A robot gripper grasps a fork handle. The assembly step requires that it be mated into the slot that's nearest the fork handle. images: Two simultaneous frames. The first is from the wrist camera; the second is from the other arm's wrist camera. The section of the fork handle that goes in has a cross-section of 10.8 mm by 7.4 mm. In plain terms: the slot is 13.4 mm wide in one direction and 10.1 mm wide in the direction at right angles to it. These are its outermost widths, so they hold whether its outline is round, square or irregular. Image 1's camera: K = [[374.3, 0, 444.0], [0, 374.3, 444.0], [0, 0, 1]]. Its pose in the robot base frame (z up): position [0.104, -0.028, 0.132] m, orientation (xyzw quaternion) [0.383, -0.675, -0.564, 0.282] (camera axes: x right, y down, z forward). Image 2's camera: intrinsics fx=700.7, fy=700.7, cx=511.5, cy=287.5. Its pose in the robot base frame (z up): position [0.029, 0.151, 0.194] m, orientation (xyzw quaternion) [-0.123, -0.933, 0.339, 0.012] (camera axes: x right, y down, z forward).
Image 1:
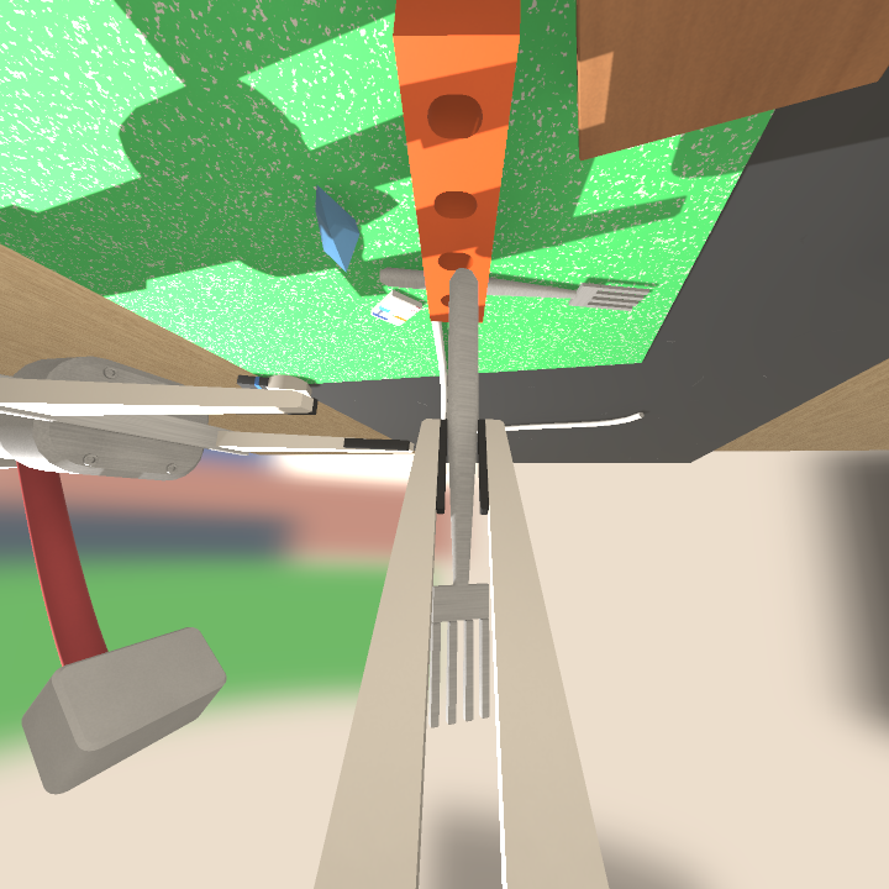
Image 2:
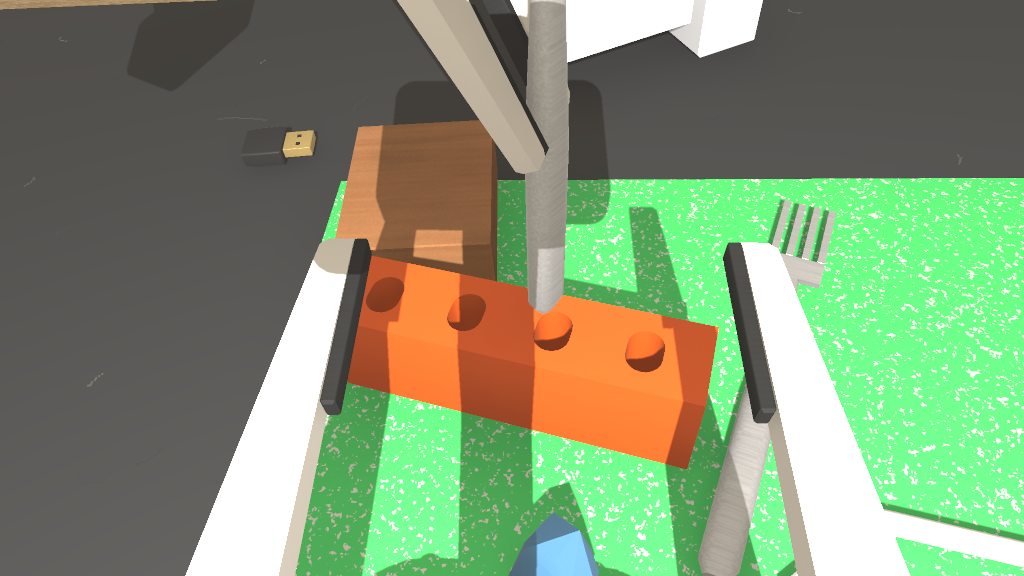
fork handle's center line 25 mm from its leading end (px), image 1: [463, 336]
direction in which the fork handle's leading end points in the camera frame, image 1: [0.02, -0.98, 0.18]
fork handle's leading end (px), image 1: [464, 272]
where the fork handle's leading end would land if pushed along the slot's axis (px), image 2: [546, 319]
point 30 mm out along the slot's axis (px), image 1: [452, 335]
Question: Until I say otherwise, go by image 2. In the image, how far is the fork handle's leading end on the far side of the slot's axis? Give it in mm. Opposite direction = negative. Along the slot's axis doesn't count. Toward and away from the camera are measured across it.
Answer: +4
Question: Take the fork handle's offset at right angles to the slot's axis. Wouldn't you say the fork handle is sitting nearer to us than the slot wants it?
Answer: No
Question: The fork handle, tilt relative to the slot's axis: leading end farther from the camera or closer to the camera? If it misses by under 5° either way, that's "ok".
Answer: ok
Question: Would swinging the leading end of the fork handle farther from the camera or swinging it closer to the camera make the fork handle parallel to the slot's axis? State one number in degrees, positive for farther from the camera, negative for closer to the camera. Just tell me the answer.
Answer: +1.3
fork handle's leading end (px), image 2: [545, 304]
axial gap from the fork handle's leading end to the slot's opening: 7 mm
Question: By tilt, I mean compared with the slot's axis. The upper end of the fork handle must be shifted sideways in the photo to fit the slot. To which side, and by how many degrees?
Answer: Left, 1.7°
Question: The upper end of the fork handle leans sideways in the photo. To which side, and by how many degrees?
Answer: Right, 1.7°
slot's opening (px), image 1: [455, 261]
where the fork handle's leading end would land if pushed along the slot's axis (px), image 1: [464, 256]
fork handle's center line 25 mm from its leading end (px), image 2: [546, 240]
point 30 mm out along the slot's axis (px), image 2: [551, 258]
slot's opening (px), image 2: [553, 331]
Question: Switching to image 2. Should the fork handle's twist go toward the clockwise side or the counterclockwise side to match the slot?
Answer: counterclockwise
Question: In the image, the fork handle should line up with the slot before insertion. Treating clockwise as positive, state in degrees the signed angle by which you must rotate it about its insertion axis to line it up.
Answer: -22.3°
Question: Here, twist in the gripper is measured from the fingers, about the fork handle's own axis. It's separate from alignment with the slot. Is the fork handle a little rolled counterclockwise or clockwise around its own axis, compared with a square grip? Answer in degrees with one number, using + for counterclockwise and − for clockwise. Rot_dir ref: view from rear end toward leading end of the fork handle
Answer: -22.3
